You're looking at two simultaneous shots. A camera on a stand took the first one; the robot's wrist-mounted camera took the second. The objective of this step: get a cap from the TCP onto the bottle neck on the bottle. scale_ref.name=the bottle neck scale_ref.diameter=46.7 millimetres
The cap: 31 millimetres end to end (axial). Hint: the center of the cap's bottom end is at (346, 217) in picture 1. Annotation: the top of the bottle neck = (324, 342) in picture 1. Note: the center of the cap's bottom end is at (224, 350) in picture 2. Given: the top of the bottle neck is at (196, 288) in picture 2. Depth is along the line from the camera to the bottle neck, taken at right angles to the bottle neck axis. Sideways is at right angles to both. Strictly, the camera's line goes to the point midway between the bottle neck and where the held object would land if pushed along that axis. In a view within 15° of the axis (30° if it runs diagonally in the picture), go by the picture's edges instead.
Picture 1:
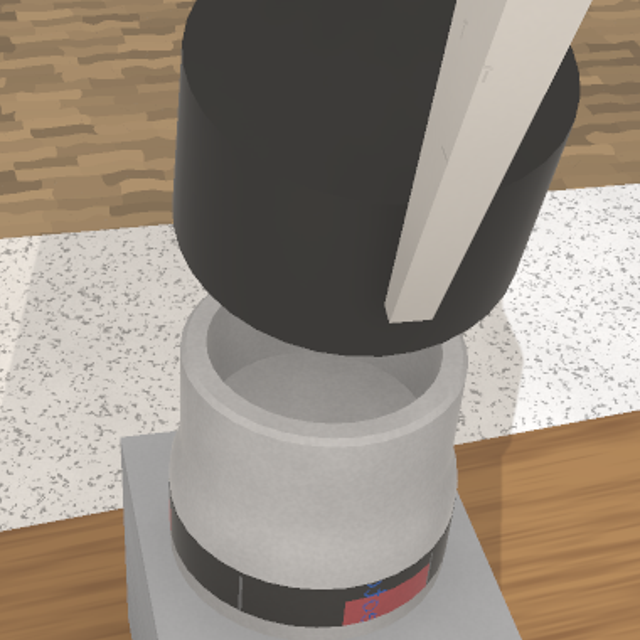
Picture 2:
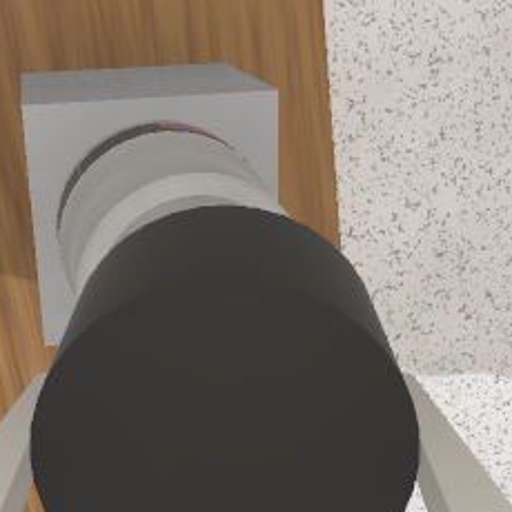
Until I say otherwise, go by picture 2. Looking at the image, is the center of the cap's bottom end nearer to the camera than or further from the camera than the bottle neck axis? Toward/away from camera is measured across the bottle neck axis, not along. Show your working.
Picture 2: leading end at (224, 350), bottle neck at (196, 288)
Picture 1: leading end at (346, 217), bottle neck at (324, 342)
Let g be the gap along the axis, d the offset away from picture 2's camera, and s the offset to the right in picture 2
s ≈ -0.7 mm
In picture 2 it looks 11.7 mm out along the axis: 0.42 g + 0.91 d = 11.7
In picture 1 it looks 19.0 mm out along the axis: 0.77 g + 0.41 d + 0.48 s = 19.0
Solving: g = 24.2 mm, d = 1.7 mm
Final answer: Further
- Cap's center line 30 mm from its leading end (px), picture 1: (380, 62)
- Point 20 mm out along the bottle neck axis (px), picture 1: (333, 241)
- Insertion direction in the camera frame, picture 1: [-0.01, 0.74, 0.67]
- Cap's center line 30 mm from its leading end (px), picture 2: (224, 454)
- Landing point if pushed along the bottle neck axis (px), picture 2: (196, 296)
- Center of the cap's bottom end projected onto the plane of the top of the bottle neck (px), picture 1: (334, 341)
